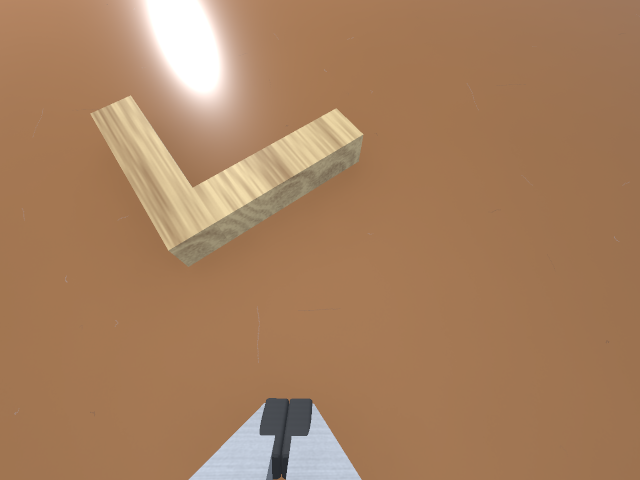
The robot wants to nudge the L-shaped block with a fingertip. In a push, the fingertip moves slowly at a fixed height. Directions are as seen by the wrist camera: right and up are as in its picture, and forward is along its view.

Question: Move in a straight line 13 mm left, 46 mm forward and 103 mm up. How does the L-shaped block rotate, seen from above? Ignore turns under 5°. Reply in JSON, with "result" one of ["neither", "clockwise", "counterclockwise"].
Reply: {"result": "counterclockwise"}

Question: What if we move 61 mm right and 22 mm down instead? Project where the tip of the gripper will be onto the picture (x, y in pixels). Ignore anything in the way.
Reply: (482, 476)

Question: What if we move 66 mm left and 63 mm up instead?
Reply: (78, 207)
